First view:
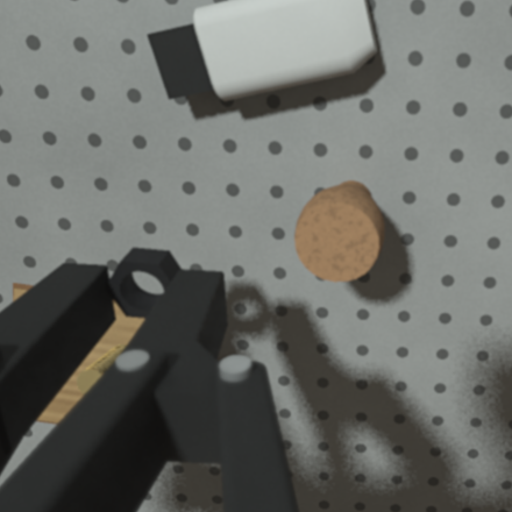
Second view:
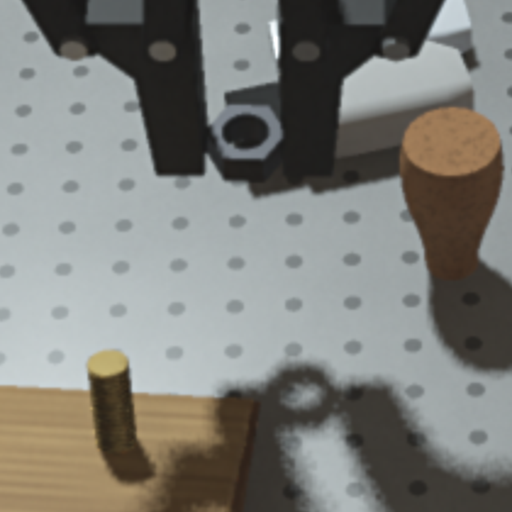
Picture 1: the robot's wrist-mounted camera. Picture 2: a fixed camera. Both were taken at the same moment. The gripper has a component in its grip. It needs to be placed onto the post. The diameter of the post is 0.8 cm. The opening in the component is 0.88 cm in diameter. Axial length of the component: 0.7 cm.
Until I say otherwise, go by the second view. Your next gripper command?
Swing the component's back end 14° to the far side, pivoting on its leading end. Shift the component 28.4 mm left and 31.4 mm to the near side. Then push it straight on.
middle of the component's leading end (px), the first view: (154, 275)
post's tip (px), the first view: (91, 383)
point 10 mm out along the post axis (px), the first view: (70, 400)
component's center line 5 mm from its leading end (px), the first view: (145, 286)
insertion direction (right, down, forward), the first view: [0.00, -0.20, 0.98]
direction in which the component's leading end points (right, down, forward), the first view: [0.00, -0.43, 0.90]
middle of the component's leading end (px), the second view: (247, 156)
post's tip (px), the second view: (107, 362)
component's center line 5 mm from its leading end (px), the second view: (246, 138)
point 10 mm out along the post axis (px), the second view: (102, 318)
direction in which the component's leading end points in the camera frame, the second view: [0.03, 0.53, 0.85]
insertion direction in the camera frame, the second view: [0.04, 0.73, 0.69]
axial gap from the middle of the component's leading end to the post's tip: 20.5 mm
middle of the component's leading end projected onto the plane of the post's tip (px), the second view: (252, 246)
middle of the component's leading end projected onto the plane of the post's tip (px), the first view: (187, 256)
